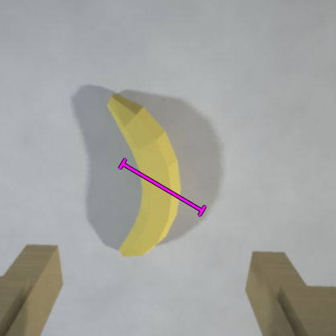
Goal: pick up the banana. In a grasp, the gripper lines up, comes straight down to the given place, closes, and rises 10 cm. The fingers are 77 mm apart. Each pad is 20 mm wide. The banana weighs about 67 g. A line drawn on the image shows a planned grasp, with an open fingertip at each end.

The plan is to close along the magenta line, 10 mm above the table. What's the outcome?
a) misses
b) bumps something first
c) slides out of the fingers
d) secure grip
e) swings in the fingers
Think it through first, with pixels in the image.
Open fingertips: (122, 163) and (202, 210)
Way in: clear.
The fingers overlap it by 17 mm from their tips.
Width at the pads: 41 mm
Once gripped, the pads press on it head-on.
Weight: about 67 g
Center of mass: (150, 187), 7 mm horizontally from the middle of where it's gripped
The pads can hold that.
Answer: d
